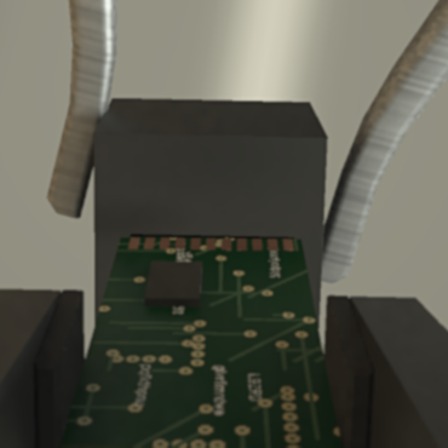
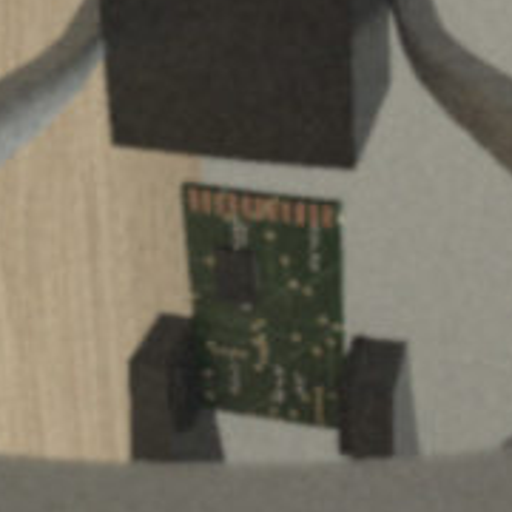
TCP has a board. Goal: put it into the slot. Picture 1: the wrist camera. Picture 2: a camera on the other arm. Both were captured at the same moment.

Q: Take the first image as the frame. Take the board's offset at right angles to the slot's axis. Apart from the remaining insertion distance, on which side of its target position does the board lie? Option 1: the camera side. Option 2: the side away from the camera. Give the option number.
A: 1

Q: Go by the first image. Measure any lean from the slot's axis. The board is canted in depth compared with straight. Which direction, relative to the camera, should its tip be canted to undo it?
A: Away from the camera
